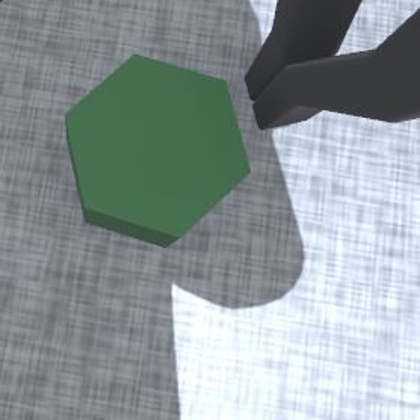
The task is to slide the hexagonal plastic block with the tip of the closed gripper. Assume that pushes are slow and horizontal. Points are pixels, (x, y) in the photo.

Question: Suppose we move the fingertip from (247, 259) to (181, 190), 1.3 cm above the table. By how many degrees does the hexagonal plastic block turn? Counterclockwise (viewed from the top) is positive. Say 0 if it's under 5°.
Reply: 0
